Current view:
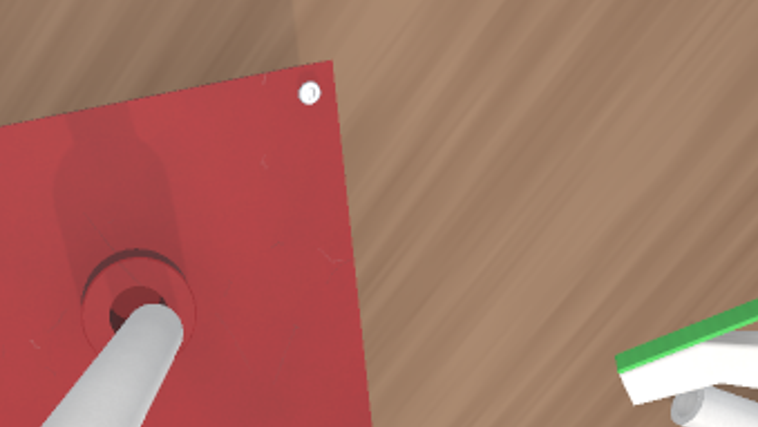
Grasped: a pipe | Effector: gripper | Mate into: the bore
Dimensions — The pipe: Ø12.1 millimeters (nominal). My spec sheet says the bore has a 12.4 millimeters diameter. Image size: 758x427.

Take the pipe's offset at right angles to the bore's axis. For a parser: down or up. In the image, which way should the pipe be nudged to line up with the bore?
up

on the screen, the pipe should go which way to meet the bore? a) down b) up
b

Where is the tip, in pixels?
(154, 332)

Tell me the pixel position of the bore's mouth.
(139, 315)

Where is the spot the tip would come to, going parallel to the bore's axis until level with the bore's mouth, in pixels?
(153, 331)

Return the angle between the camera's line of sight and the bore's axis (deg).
11°

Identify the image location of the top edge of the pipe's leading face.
(154, 303)

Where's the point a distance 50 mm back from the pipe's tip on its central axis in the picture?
(115, 393)

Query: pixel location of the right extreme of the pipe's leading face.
(183, 333)

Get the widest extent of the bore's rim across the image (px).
60 px

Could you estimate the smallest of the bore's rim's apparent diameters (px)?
58 px

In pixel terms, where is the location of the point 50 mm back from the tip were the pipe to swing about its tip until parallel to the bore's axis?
(171, 396)
